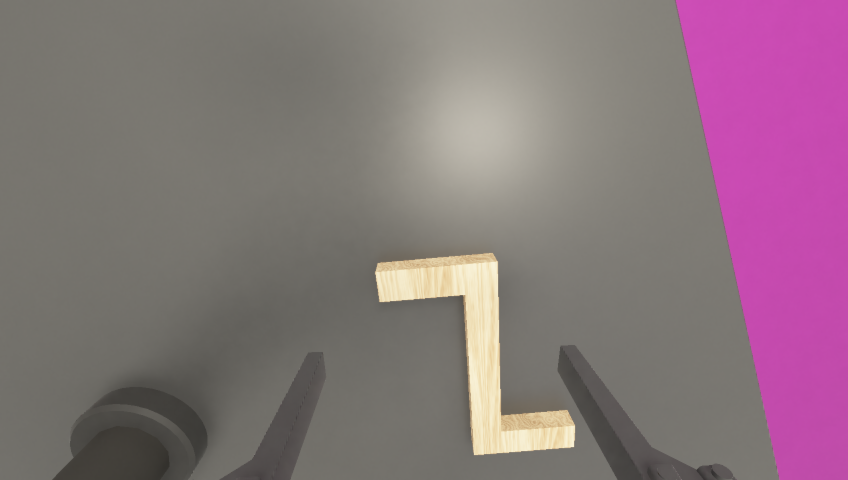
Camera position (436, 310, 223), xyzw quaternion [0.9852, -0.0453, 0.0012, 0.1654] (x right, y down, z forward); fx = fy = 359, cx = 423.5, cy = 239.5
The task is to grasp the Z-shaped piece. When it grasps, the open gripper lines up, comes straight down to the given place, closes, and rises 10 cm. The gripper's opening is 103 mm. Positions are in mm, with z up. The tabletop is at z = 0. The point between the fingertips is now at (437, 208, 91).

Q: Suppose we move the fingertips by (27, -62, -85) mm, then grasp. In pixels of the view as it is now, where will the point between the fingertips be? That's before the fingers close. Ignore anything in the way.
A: (478, 352)

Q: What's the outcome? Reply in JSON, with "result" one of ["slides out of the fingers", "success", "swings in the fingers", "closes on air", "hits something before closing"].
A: {"result": "success"}

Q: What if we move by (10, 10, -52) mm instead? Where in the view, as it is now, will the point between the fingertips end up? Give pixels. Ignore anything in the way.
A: (452, 286)

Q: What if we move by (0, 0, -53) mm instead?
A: (436, 302)

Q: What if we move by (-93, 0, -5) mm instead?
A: (238, 371)
